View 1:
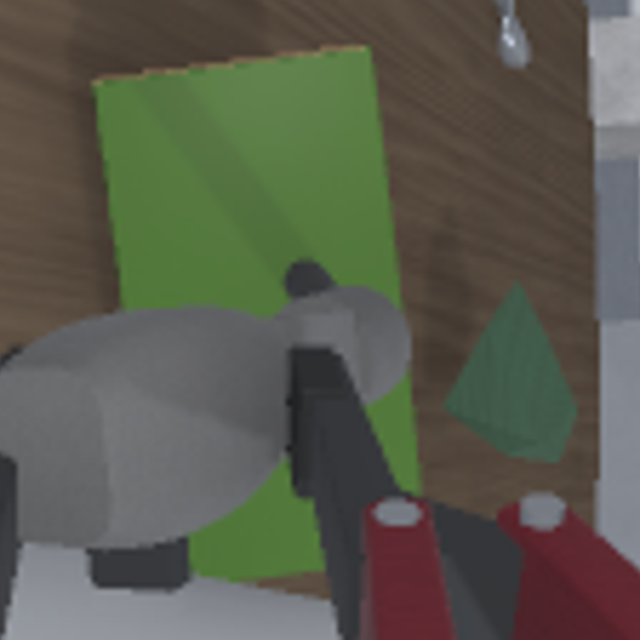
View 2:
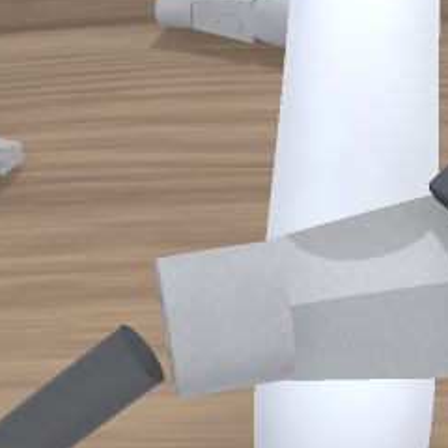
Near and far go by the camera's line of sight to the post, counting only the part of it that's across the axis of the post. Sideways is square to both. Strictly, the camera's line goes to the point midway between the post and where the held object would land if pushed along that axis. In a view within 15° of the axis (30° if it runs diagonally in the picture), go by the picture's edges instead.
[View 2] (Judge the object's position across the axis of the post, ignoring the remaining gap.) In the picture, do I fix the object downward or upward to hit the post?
Fix it downward in the picture.
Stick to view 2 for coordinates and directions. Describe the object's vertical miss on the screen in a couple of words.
Too far up
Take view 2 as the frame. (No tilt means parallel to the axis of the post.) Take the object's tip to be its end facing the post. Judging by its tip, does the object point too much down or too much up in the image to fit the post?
up
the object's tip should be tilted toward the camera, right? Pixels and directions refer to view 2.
no
